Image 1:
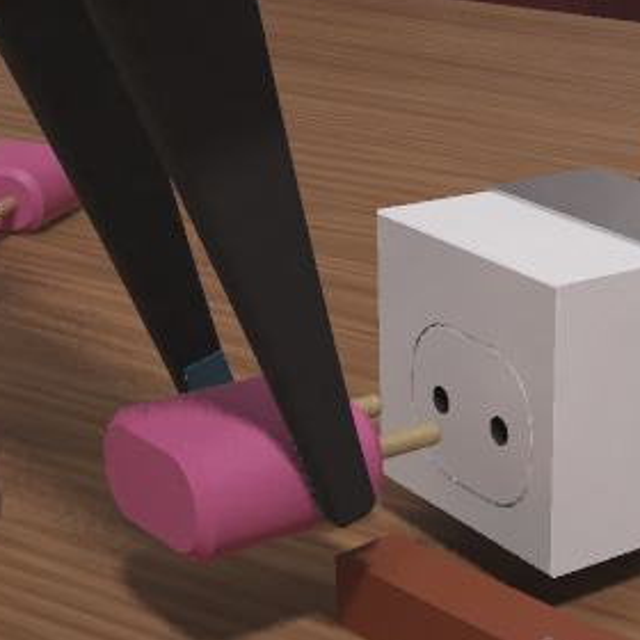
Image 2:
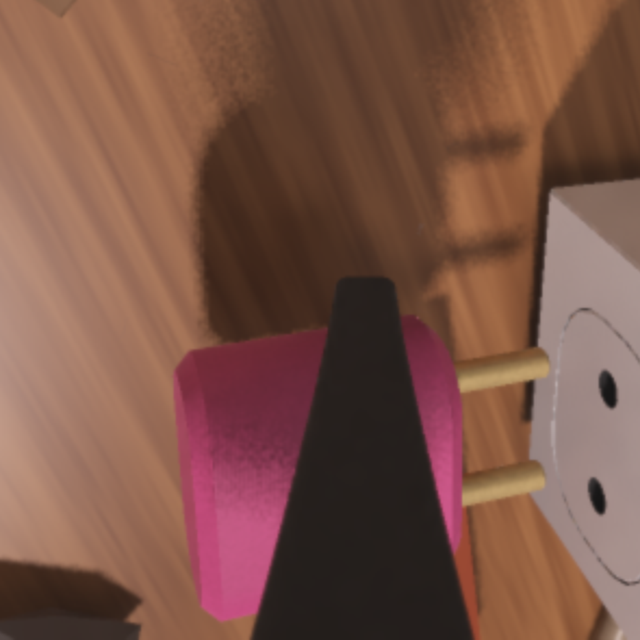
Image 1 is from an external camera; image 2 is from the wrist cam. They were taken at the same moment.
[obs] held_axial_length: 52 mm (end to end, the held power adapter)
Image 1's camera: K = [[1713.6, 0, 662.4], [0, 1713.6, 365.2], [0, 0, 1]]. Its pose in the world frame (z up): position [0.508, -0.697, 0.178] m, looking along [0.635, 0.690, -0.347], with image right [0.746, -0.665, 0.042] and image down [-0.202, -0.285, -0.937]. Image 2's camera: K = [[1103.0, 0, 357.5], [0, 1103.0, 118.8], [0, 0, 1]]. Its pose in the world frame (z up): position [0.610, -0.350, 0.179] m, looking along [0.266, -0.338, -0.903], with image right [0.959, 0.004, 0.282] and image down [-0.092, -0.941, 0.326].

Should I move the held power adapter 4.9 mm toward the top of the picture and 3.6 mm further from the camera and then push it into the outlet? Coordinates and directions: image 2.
No. That move goes the wrong way. Move the held power adapter 4.9 mm toward the bottom of the picture and 3.6 mm further from the camera. Then push it straight in.
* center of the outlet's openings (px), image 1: (469, 415)
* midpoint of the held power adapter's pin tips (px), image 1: (406, 418)
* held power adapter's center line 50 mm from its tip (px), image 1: (160, 484)
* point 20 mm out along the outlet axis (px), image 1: (378, 439)
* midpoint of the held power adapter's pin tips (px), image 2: (543, 418)
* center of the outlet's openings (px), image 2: (602, 443)
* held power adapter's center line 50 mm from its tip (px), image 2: (202, 485)
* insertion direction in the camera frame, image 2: [0.96, -0.08, 0.27]
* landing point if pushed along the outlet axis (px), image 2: (605, 408)
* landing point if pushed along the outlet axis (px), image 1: (451, 406)
